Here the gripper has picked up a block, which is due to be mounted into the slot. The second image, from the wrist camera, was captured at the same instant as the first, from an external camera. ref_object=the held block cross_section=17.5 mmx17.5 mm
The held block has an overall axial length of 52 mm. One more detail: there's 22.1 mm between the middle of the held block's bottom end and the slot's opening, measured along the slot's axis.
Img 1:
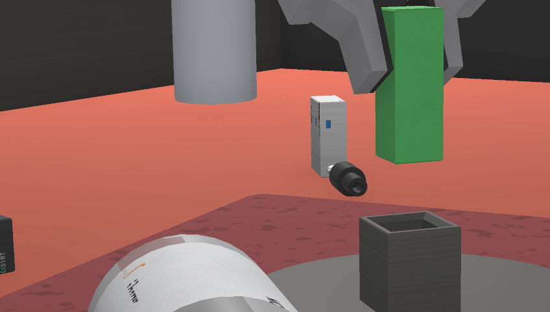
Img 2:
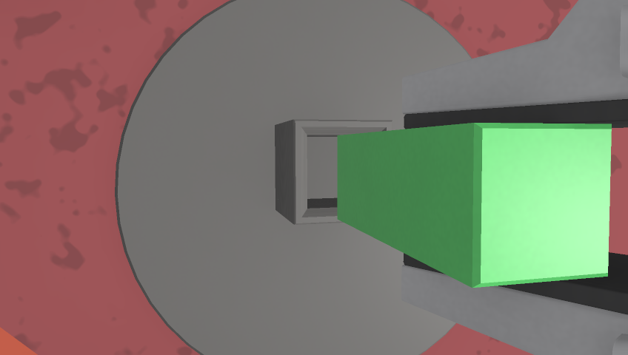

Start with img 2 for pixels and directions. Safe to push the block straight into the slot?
Yes. It's lined up and straight, so guide it straight in.
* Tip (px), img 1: [408, 158]
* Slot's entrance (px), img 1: [409, 221]
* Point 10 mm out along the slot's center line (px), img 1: [408, 193]
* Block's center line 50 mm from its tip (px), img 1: [408, 12]
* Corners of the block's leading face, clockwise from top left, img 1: [377, 156], [421, 153], [440, 160], [396, 164]
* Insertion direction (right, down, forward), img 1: [0.02, 0.98, 0.17]
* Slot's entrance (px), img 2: [344, 171]
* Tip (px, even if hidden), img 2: [375, 176]
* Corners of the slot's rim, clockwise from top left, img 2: [308, 134], [379, 134], [379, 206], [309, 209]
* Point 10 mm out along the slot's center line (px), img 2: [357, 173]
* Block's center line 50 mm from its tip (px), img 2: [538, 202]
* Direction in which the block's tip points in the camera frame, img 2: [-0.24, -0.04, 0.97]
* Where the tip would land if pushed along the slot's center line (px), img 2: [344, 171]
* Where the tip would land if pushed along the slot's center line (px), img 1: [409, 221]
